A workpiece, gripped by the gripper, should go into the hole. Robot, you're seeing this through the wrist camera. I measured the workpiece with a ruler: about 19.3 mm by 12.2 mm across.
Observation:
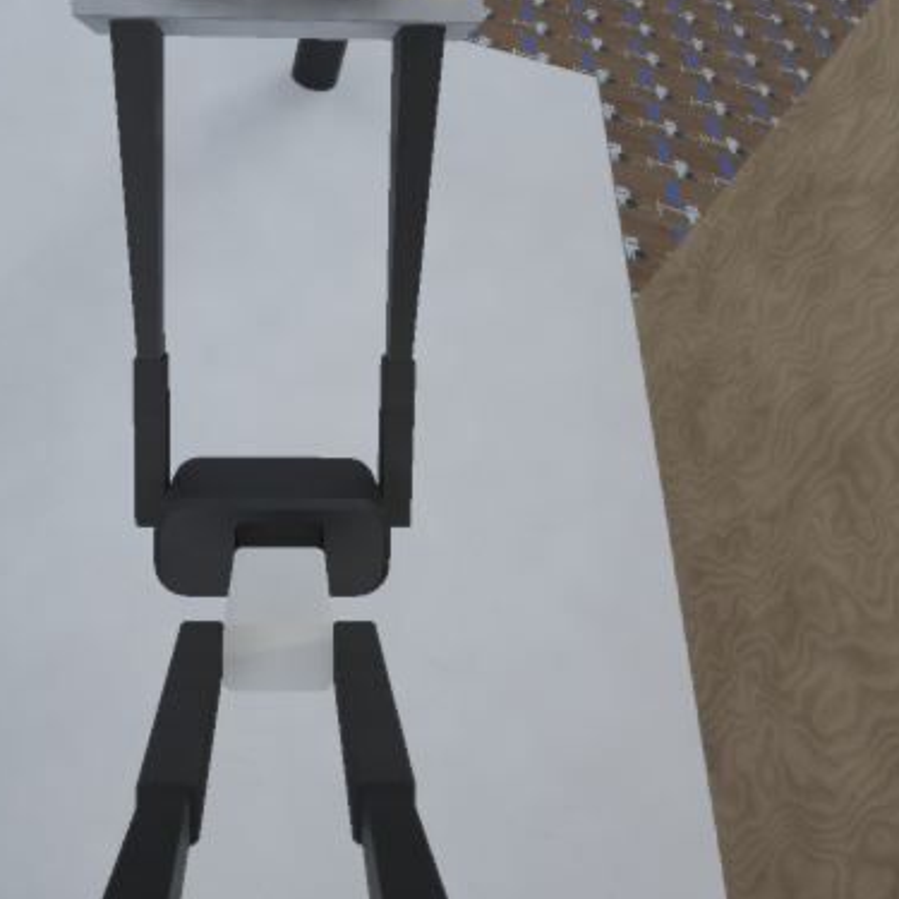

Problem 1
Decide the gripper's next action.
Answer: It's lined up and straight, so slide it straight in.
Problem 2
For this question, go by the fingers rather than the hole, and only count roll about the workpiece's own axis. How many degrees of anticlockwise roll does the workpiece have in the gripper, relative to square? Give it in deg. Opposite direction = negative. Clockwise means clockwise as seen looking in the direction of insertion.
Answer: 0
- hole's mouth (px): (279, 550)
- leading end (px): (279, 575)
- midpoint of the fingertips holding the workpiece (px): (278, 643)
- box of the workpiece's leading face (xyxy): [233, 547, 324, 603]
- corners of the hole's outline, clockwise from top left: (235, 522), (324, 522), (323, 578), (234, 577)
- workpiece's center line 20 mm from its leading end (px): (278, 625)
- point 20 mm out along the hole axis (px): (278, 592)
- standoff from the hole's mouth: 11.8 mm
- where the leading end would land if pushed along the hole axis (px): (279, 551)
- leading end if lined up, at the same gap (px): (279, 574)
